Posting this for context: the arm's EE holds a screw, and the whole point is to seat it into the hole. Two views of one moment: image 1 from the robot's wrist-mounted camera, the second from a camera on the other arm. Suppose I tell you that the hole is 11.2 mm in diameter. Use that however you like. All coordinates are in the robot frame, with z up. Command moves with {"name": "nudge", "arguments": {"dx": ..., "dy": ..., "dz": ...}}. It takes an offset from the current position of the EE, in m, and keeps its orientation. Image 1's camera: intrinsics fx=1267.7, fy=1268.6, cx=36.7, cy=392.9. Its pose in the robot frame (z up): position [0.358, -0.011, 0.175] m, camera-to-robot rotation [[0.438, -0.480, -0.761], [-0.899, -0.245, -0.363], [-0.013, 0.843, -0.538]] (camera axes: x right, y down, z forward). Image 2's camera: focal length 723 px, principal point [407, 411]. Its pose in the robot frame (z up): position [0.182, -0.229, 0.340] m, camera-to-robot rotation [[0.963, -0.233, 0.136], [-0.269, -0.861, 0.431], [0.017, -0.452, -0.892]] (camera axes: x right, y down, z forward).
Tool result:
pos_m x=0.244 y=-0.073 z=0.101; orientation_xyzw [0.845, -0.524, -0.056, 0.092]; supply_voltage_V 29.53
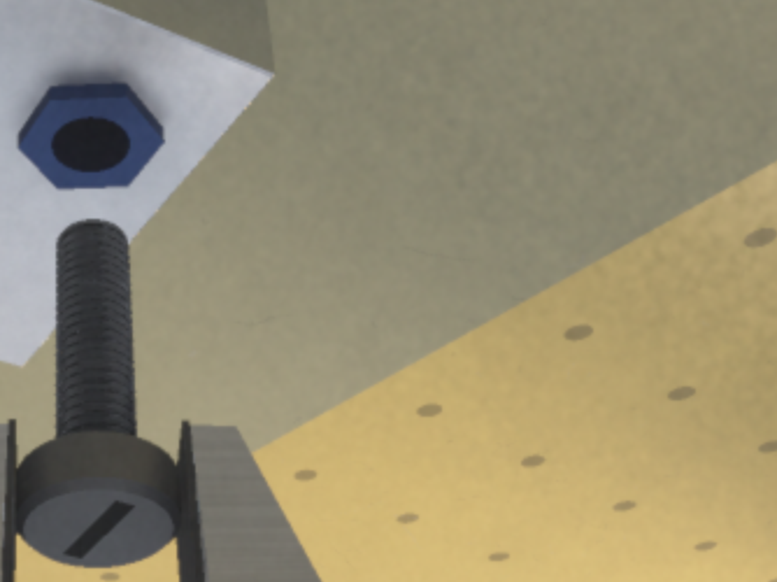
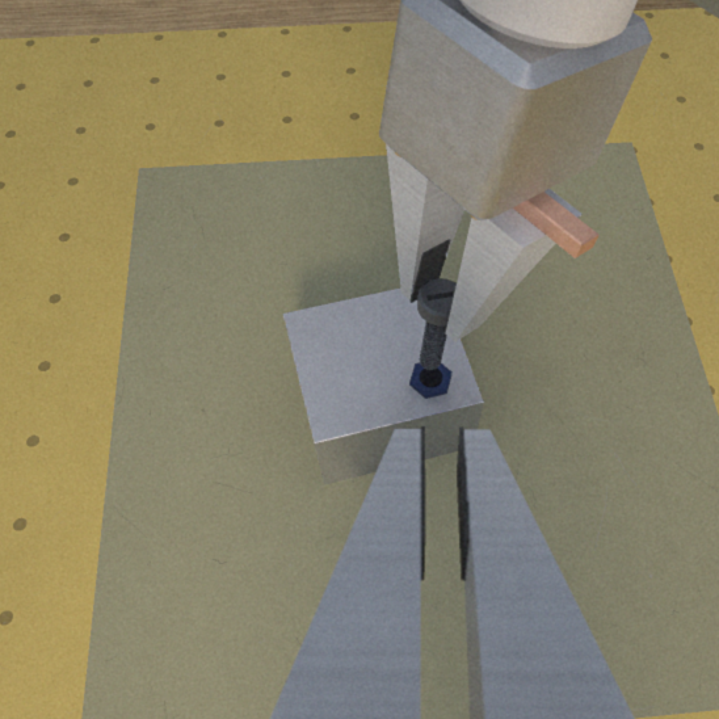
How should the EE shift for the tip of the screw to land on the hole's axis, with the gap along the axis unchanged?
{"name": "nudge", "arguments": {"dx": 0.001, "dy": 0.001, "dz": 0.000}}
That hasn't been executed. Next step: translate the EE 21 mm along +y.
{"name": "nudge", "arguments": {"dx": 0.000, "dy": 0.021, "dz": 0.000}}
